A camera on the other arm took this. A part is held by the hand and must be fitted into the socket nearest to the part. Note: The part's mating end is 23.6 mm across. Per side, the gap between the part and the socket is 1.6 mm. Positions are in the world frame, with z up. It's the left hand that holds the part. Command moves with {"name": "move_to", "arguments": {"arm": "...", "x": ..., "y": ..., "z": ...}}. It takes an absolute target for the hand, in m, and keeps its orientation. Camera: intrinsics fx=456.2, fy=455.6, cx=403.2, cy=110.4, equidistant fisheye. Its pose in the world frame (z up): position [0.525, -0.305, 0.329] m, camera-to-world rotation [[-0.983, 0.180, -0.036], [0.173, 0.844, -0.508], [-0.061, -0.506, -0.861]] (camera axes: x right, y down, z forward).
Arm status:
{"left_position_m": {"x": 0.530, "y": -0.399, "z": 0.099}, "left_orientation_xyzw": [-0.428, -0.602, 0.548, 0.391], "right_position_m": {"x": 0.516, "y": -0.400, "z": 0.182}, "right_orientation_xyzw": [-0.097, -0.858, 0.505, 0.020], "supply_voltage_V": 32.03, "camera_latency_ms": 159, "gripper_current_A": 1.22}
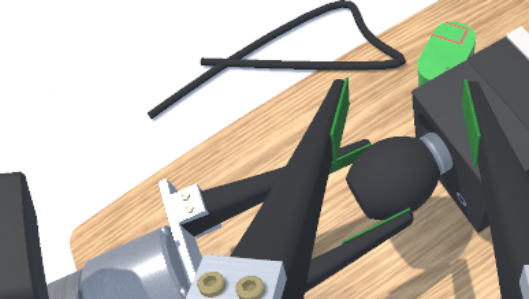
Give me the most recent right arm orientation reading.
[-0.097, -0.858, 0.505, 0.020]

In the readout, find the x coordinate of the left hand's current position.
0.530
